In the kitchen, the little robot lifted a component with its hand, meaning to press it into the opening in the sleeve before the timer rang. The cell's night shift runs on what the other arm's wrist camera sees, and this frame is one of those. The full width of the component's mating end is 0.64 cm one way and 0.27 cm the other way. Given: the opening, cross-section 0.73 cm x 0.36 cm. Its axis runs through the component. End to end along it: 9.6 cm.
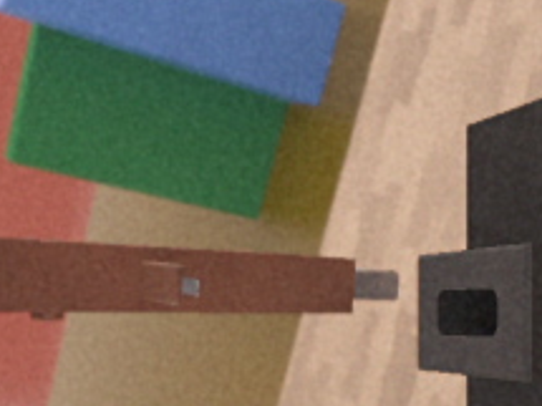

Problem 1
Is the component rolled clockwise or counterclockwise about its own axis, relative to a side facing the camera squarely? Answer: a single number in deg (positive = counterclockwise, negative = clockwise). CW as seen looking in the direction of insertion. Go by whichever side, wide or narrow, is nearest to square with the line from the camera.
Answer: -3
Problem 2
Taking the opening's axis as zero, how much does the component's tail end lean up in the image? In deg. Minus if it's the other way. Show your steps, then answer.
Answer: Tip at [374, 284]
30 mm back along its center line: [36, 272]
If it were straight, that would be at [15, 277]
The difference has a component of 3.7 px up in the image
At about 14.63 px/mm, that's 3.7 / 14.63 = 0.3 mm
Its tail end leans asin(0.3 / 30) = 1° that way, so its tip points down in the image
Answer: 1
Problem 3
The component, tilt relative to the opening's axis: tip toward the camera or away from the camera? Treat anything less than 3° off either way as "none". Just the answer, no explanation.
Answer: away
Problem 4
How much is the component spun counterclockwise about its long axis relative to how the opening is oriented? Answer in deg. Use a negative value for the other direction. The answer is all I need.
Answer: -6
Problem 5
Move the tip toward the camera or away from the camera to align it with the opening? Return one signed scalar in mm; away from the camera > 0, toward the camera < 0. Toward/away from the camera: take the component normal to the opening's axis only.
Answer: -10.9
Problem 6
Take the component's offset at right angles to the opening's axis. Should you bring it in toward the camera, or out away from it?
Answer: In toward the camera
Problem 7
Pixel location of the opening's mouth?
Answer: [465, 312]
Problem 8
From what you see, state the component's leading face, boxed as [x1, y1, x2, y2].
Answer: [349, 266, 401, 302]
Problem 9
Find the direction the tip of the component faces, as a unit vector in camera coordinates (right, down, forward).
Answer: [0.80, 0.00, 0.60]
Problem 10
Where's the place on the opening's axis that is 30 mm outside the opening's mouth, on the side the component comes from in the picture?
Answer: [66, 312]
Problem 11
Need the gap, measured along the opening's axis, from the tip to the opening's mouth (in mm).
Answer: 1.4 mm
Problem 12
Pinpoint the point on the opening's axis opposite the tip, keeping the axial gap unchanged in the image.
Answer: [450, 312]
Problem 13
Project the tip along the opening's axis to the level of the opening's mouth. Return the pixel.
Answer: [388, 284]
